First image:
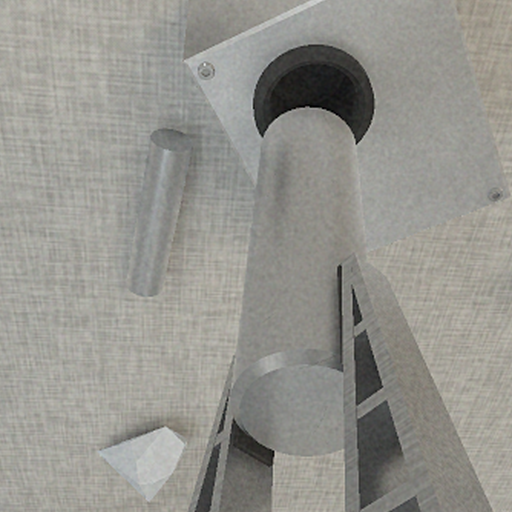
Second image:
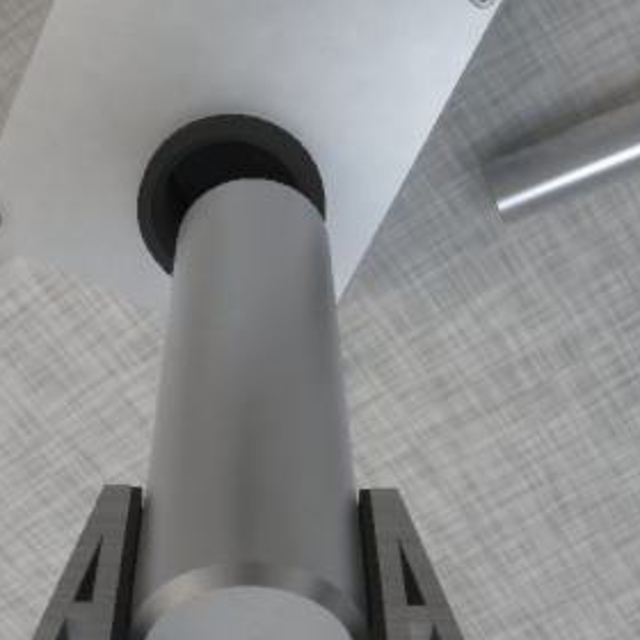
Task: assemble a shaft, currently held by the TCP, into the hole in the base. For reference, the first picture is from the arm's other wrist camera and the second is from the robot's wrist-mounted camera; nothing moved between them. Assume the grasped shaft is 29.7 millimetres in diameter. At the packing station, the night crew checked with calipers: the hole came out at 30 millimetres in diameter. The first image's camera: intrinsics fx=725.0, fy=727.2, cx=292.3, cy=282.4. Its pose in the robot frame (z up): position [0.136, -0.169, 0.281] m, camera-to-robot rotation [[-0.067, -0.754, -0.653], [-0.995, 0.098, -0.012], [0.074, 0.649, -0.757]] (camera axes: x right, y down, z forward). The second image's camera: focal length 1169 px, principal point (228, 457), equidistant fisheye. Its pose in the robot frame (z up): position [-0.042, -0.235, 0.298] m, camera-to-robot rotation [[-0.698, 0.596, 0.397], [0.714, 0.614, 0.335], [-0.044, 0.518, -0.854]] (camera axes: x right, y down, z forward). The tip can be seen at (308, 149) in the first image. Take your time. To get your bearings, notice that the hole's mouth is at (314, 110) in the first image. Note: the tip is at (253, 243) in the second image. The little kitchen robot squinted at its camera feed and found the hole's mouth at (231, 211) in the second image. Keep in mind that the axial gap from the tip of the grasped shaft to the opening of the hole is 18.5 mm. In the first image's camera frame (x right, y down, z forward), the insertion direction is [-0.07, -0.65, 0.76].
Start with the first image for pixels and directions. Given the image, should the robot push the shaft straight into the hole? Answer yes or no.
No. Swing the shaft's tail end 5 degrees to the right and 4 degrees away from the viewer, pivoting on its tip. Shift the shaft 0.004 m to the right and 0.003 m toward the viewer. Then guide it straight in.
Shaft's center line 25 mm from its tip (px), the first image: (308, 189)
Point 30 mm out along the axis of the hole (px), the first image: (324, 157)
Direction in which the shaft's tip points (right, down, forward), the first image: [0.02, -0.61, 0.79]
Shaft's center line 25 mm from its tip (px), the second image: (252, 307)
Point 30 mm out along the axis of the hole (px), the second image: (224, 263)
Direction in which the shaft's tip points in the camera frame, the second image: [0.02, -0.61, 0.79]
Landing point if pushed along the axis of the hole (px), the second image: (255, 212)
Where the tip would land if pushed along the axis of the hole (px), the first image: (303, 120)
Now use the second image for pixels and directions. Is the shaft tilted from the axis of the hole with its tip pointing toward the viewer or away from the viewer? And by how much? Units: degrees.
Toward, 6 degrees
